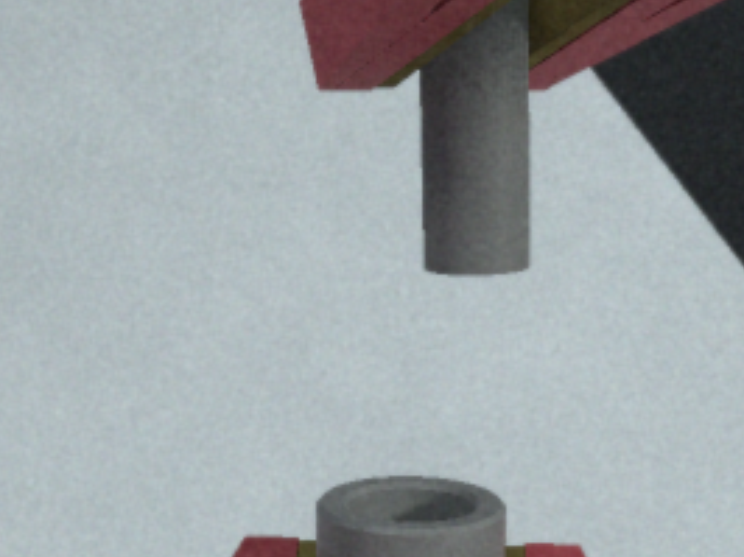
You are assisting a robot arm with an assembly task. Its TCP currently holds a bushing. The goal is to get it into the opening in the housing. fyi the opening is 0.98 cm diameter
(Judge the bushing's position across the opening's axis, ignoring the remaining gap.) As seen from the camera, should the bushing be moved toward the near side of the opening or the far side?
near
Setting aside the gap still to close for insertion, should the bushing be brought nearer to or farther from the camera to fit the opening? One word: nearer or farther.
nearer
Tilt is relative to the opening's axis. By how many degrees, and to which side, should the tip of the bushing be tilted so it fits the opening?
3° to the left
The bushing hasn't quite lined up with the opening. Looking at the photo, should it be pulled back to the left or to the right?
It should be pulled back to the left.
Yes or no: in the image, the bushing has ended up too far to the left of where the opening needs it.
No
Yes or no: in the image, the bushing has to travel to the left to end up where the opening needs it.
Yes
